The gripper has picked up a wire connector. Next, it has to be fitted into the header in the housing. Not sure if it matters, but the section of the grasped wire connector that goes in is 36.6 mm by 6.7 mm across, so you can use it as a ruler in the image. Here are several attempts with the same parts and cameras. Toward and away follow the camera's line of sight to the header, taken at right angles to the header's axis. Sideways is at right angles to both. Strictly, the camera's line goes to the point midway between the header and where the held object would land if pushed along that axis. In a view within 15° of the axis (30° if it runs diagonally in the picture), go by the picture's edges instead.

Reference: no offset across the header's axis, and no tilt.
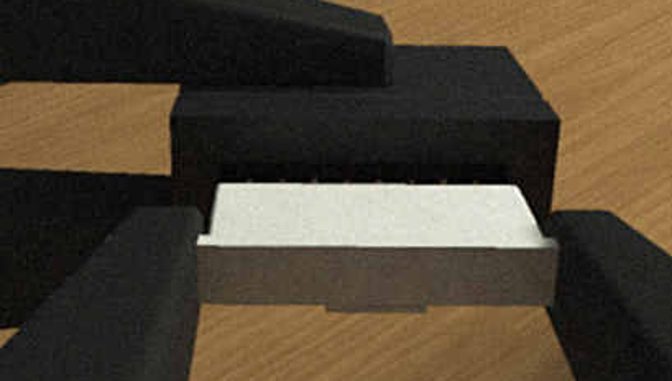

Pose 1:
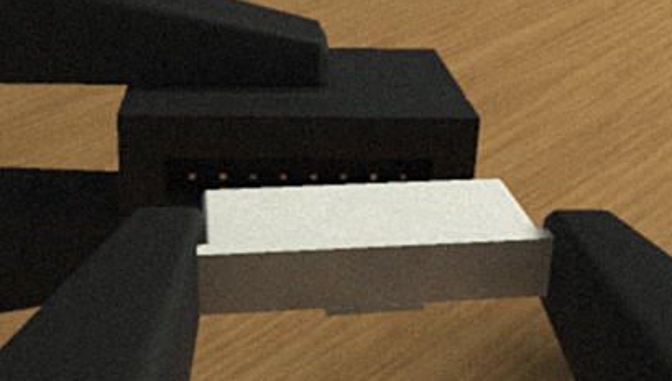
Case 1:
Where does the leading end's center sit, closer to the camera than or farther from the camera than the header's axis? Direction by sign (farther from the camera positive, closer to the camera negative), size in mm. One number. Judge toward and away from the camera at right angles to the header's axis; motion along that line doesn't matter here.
-2.1
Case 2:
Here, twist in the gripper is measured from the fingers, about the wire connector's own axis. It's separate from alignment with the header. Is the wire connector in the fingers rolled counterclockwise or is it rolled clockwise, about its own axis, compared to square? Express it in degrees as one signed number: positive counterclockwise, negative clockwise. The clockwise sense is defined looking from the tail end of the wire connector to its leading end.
0
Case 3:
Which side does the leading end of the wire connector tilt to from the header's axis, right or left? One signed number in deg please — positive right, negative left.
-3
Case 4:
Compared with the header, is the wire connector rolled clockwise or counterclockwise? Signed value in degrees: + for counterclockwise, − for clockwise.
1
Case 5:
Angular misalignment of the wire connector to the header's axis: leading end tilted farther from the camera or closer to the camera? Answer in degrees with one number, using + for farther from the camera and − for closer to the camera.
-1

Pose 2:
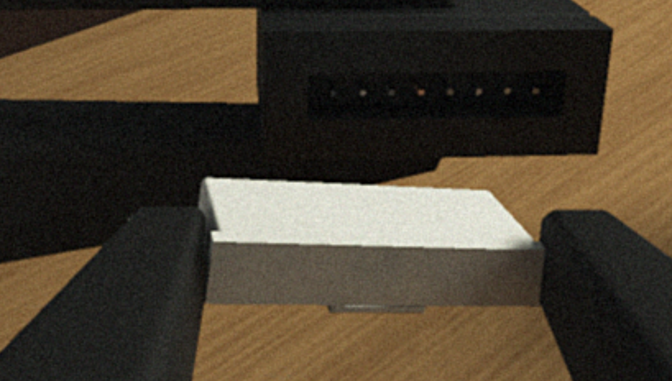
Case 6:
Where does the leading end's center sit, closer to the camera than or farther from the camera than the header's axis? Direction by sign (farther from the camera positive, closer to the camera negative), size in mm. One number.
0.3
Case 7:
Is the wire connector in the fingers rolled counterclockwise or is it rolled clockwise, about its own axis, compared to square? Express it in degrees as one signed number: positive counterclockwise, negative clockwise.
-8
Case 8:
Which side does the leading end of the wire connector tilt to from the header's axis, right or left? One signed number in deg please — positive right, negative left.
-7
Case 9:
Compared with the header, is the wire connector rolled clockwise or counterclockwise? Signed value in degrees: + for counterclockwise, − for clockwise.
-8
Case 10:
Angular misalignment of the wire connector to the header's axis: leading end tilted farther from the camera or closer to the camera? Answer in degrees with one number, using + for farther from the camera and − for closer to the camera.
-4

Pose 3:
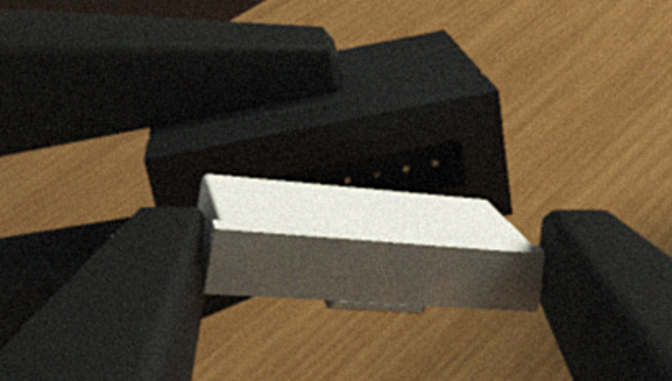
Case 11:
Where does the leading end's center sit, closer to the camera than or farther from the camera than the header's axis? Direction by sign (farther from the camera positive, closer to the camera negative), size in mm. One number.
-3.6
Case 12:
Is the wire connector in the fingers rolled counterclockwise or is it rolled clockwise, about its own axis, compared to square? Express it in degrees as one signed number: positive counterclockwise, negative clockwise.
-10
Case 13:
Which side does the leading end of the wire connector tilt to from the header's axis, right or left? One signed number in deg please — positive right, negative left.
-8
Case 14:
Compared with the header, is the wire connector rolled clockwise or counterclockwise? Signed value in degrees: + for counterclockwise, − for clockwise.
-21

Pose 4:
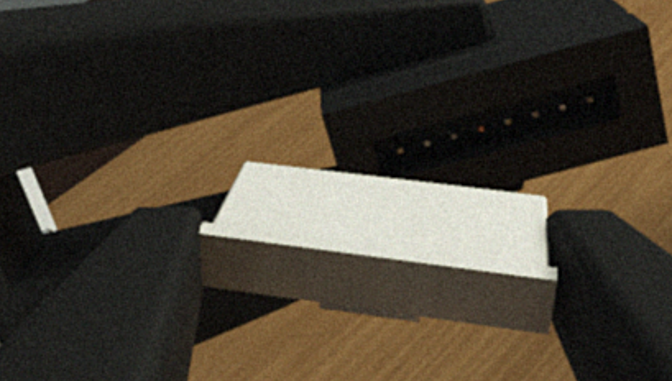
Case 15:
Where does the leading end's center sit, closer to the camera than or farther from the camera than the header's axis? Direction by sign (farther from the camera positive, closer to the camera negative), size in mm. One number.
-8.3
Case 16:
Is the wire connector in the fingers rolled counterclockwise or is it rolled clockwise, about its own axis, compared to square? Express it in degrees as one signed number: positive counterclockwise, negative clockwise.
1
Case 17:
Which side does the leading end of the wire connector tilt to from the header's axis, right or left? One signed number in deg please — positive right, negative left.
15
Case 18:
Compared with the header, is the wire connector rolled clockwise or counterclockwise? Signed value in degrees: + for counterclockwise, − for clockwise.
-17
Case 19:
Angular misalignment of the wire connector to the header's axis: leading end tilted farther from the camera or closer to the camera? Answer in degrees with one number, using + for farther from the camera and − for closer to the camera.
-3

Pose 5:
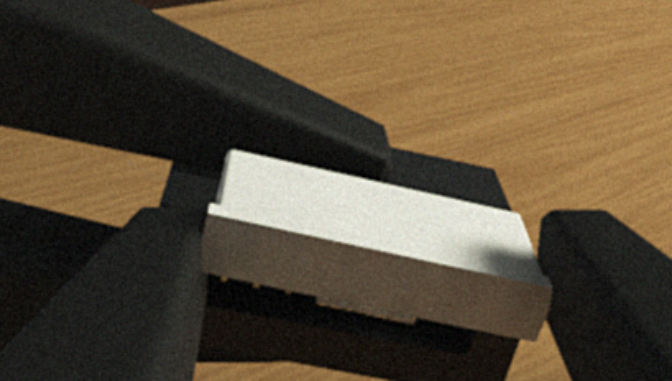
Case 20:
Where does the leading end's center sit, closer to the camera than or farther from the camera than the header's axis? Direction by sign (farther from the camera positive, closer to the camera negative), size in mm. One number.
-14.4
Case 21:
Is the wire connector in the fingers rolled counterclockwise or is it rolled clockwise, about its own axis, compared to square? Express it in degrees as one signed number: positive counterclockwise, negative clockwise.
-13
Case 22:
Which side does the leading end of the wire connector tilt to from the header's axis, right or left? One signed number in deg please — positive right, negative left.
1
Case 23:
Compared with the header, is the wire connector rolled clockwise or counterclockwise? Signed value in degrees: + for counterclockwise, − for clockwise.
-1
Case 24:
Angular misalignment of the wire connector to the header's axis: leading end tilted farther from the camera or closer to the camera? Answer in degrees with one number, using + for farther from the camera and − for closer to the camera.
-2

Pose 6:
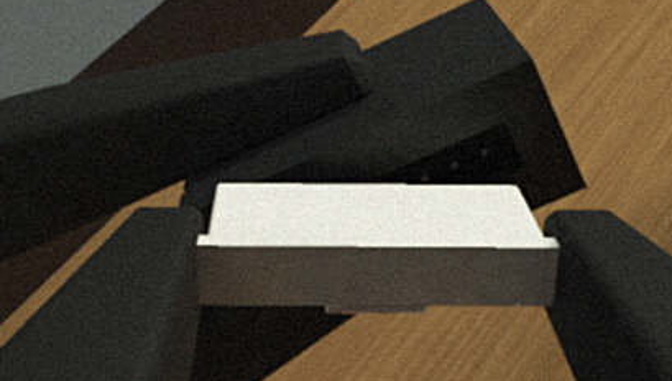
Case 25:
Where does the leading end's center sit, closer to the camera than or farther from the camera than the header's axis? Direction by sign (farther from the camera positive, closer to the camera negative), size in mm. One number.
-1.9
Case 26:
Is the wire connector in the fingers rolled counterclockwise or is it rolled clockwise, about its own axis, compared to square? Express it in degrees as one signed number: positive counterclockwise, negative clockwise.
0
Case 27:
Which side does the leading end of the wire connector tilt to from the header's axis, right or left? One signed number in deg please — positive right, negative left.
0
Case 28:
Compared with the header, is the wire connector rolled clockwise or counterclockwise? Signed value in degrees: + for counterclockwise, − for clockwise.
-27
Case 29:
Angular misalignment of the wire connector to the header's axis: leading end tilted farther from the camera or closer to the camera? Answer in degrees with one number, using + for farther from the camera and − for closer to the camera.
0
